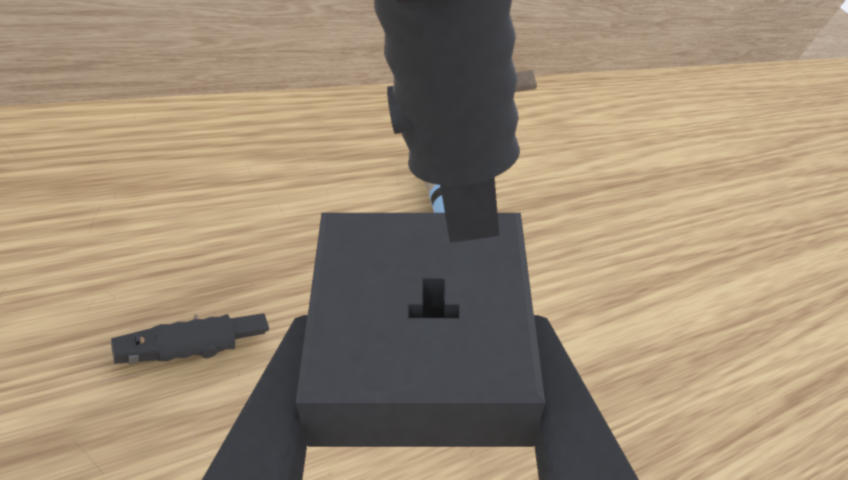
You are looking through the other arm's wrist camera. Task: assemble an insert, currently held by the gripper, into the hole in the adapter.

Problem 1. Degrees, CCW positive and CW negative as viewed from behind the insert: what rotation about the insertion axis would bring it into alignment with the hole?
-4°

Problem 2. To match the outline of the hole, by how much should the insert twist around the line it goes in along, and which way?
Clockwise, 4°.

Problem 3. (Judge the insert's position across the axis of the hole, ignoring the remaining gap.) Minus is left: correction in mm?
-6.3 mm

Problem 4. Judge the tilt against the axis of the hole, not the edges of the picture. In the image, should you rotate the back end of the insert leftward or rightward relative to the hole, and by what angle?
Rightward, 7°

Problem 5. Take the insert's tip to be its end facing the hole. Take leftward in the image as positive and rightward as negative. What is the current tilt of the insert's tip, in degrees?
-7°

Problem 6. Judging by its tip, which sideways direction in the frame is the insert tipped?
Right

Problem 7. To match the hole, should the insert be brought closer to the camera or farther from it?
Closer

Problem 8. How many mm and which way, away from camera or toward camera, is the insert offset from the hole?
6.2 mm away from the camera.

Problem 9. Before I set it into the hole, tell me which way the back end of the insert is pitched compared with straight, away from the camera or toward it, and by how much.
Toward the camera by 4°
